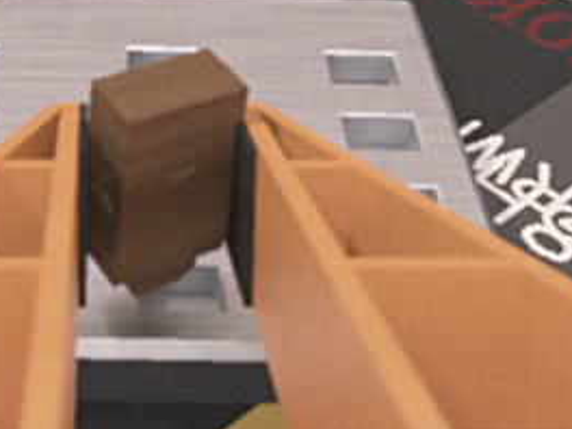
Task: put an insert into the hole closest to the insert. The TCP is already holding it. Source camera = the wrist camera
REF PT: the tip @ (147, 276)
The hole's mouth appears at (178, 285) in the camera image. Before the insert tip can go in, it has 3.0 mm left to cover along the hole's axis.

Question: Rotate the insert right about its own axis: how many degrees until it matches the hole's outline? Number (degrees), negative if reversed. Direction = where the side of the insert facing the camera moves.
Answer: -28

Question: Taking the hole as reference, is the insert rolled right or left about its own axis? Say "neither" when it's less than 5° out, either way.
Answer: right

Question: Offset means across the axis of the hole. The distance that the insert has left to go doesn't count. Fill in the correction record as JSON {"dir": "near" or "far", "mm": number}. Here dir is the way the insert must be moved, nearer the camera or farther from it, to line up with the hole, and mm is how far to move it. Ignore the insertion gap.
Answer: {"dir": "far", "mm": 2.0}

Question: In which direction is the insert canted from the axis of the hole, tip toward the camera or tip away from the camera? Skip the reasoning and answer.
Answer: toward

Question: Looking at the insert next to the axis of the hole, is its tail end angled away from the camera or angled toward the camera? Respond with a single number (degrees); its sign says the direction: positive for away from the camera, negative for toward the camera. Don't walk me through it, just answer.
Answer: 2

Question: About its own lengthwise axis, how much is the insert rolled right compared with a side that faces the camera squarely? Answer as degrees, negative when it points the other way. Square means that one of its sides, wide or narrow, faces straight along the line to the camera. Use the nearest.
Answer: 36

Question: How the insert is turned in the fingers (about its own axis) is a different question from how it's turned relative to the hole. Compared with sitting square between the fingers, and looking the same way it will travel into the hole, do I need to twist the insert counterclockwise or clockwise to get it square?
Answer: clockwise

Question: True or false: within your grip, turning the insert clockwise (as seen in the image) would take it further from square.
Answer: False
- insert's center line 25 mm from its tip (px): (167, 106)
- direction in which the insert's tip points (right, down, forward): [-0.06, 0.81, 0.58]
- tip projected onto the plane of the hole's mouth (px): (146, 294)
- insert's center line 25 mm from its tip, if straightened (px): (160, 112)
